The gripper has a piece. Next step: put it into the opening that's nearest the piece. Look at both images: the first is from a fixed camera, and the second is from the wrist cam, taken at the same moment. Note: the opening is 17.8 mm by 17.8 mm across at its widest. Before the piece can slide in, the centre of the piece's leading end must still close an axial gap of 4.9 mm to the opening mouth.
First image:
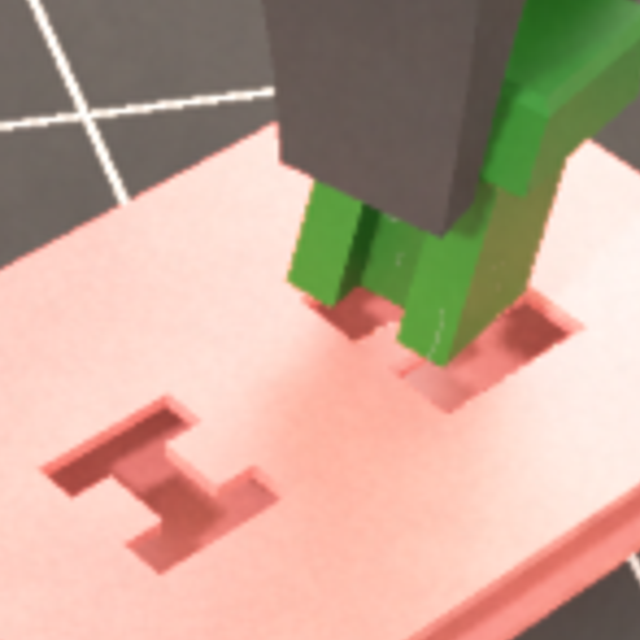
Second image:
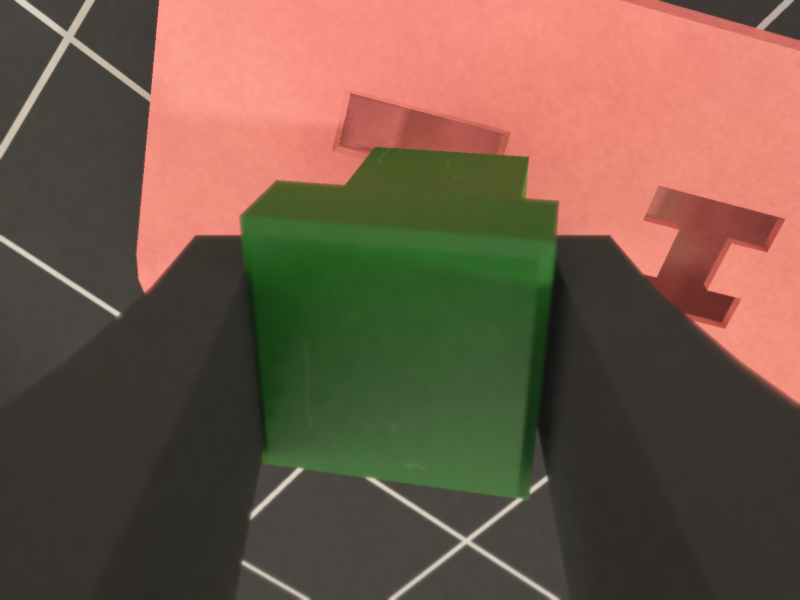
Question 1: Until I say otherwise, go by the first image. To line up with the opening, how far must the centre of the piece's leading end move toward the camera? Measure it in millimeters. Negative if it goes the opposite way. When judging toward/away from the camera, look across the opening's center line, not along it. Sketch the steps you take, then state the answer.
The first image: tip at x=405, y=292, opening at x=443, y=313
The second image: tip at x=449, y=221, opening at x=407, y=187
Let g be the gap along the axis, d the offset away from the first image's camera, and s the offset to the right in the first image
s ≈ -3.7 mm
In the first image it looks 1.2 mm out along the axis: 0.75 g + 0.66 d + 0.01 s = 1.2
In the second image it looks 5.0 mm across the axis (right is positive): -0.88 d - 0.48 s = 5.0
Solving: g = 4.9 mm, d = -3.7 mm
Answer: -3.7

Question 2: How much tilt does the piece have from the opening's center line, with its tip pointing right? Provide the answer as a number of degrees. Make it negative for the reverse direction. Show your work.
Tip at x=405, y=292
10 mm back along its center line: x=431, y=203
If it were straight, that would be at x=418, y=209
The difference has a component of 11.1 px right
At about 11.3 px/mm, that's 11.1 / 11.3 = 1.0 mm
Its rear end leans asin(1.0 / 10) = 6° that way, so its tip points left
Answer: -6

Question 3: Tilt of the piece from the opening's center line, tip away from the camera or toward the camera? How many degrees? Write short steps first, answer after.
If it were straight, the piece would be seen about 49° from end-on
It's seen about 56° from end-on
Its rear end leans 56 - 49 = 7° away from the camera, so its tip points toward the camera
Answer: 7° toward

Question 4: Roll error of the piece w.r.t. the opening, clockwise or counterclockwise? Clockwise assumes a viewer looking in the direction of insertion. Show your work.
Across its tip, its midline runs from x=334, y=254 to x=477, y=331
Matched to the opening, that would run from x=346, y=248 to x=465, y=338
So it's rolled about 14° counterclockwise
Answer: counterclockwise
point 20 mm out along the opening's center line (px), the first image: x=472, y=147
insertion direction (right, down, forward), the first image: [-0.04, 0.83, 0.56]
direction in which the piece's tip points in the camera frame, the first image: [-0.16, 0.86, 0.48]
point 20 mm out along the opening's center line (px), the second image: x=398, y=267
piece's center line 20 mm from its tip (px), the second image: x=417, y=302
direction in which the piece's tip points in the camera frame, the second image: [0.20, -0.46, 0.87]
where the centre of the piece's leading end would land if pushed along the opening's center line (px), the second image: x=449, y=204
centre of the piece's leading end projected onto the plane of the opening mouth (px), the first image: x=398, y=332

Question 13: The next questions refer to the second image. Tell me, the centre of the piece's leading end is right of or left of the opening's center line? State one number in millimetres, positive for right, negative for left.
+4.9

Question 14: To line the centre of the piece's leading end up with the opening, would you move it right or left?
left

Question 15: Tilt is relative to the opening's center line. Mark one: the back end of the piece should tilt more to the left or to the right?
right

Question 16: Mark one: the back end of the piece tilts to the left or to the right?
left

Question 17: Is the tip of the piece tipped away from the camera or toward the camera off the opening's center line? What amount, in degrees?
2° away
